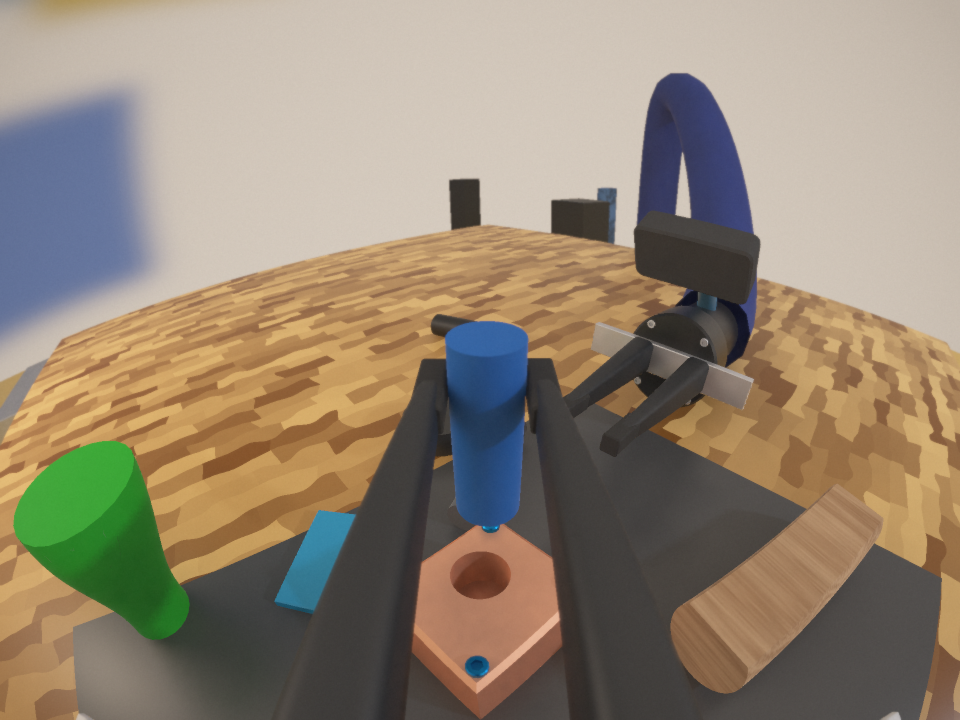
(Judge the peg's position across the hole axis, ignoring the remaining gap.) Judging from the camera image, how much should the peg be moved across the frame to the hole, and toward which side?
3.6 mm toward the left

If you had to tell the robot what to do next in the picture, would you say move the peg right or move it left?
I'd say move it left.

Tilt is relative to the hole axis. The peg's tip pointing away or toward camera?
away

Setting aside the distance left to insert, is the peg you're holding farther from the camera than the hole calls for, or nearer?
Farther
